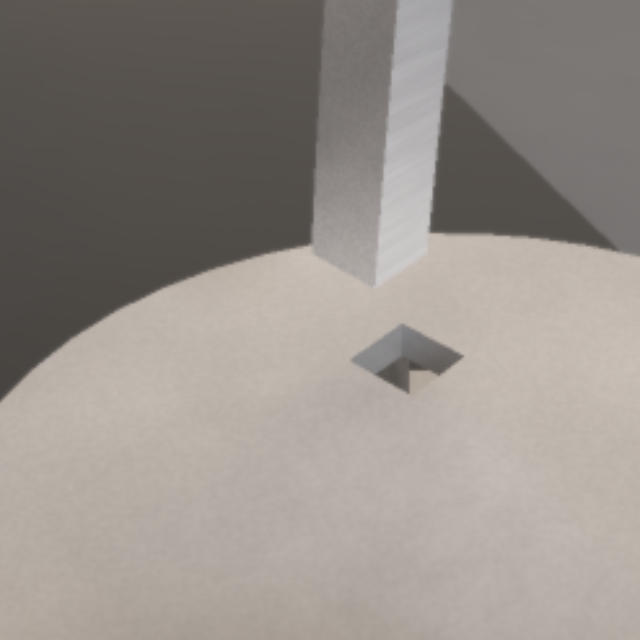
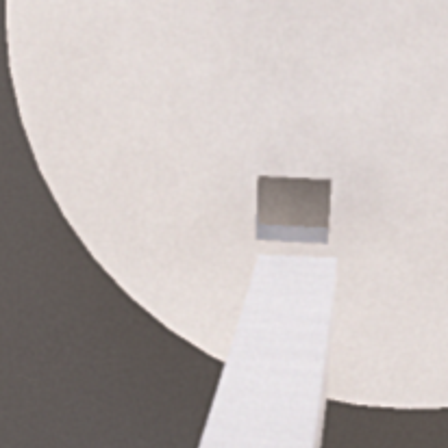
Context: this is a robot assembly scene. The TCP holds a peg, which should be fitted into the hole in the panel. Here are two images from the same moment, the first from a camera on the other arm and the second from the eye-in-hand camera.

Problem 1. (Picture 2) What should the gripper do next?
Tilt the peg's rear end 3° away from the viewer, pivoting on its tip. Shift the peg 1.9 mm to the left and 4.4 mm toward the viewer. Then push it straight in.

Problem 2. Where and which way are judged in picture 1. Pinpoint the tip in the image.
(369,253)

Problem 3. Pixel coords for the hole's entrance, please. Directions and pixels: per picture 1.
(407,358)

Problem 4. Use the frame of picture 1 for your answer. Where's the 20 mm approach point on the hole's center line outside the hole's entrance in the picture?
(410,214)

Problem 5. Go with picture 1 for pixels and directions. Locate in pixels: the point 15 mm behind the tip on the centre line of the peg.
(377,138)

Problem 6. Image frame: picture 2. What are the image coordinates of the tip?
(296,290)

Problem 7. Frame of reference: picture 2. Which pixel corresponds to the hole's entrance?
(293,210)

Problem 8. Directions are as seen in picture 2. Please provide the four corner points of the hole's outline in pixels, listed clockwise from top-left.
(257,175), (331,179), (328,244), (255,240)

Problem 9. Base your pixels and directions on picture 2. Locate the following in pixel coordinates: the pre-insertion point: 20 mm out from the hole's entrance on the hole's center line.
(281,282)

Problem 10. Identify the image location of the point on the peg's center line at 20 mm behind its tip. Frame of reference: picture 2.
(280,373)

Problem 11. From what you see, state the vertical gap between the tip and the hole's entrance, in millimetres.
13.5

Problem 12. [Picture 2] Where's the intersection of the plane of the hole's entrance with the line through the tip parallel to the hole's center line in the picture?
(303,241)

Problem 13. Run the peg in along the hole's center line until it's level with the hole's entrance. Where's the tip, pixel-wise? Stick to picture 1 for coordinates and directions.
(369,348)

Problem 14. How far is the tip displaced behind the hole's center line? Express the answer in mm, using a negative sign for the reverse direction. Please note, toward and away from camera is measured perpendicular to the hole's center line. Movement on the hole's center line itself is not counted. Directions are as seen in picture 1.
1.8

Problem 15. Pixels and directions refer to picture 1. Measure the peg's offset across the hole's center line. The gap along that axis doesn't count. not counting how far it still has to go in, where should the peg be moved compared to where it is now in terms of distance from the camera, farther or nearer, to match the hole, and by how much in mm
nearer, 1.8 mm
